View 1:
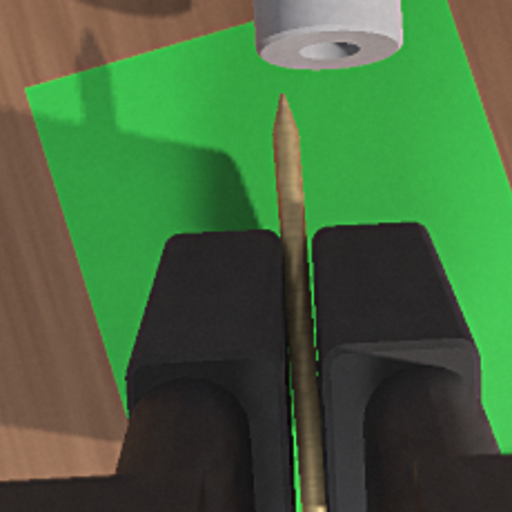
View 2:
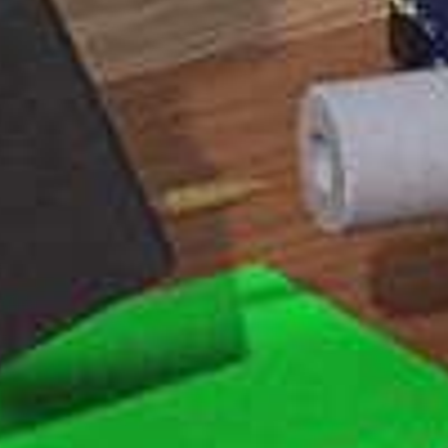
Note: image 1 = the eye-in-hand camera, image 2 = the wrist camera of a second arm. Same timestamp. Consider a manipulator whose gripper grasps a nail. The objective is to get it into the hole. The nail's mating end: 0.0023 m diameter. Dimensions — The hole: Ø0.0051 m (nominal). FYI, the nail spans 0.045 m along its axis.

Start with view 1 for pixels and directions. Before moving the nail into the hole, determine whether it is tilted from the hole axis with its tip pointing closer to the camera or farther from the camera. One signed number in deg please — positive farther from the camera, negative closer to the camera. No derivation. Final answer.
-3
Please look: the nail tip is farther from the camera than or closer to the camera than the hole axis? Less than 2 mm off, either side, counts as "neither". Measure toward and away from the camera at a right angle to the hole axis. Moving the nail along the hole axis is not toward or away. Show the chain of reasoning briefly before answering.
View 1: tip at (282, 93), hole at (329, 50)
View 2: tip at (273, 183), hole at (320, 162)
Let g be the gap along the axis, d the offset away from view 1's camera, and s the offset to the right in view 1
s ≈ -4.3 mm
In view 1 it looks 3.3 mm out along the axis: 0.96 g + 0.27 d = 3.3
In view 2 it looks 1.2 mm across the axis (down is positive): 0.95 d + 0.33 s = 1.2
Solving: g = 2.7 mm, d = 2.8 mm
So: farther
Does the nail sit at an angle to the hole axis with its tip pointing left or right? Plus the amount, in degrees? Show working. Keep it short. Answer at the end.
Tip at (282, 93)
30 mm back along its center line: (309, 443)
If it were straight, that would be at (302, 443)
The difference has a component of 6.8 px right
At about 11.91 px/mm, that's 6.8 / 11.91 = 0.6 mm
Its rear end leans asin(0.6 / 30) = 1° that way, so its tip points left
So: 1° left
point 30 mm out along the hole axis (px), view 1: (351, 405)
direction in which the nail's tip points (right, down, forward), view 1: [-0.08, -1.00, 0.06]
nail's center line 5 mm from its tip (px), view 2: (215, 195)
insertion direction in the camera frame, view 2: [0.94, -0.12, 0.31]
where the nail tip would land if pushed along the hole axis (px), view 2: (305, 178)
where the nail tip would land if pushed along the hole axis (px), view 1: (280, 62)
